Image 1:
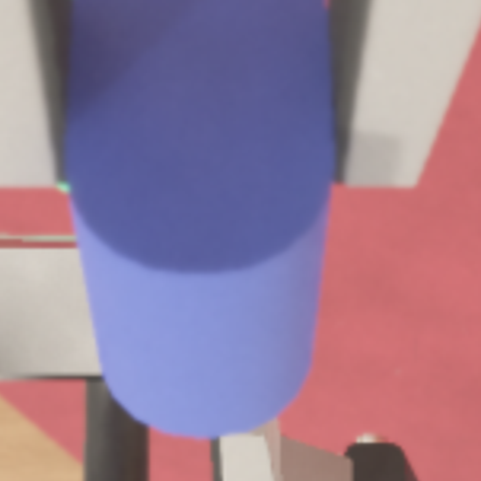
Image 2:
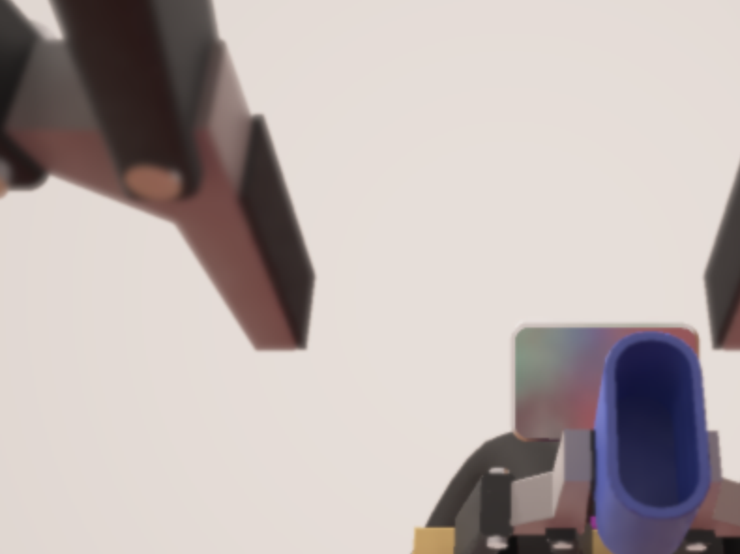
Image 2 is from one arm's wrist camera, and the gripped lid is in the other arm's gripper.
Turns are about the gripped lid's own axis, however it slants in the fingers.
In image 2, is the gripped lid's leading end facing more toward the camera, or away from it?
toward
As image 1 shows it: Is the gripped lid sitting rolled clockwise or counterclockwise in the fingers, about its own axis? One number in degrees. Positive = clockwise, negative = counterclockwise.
0.0
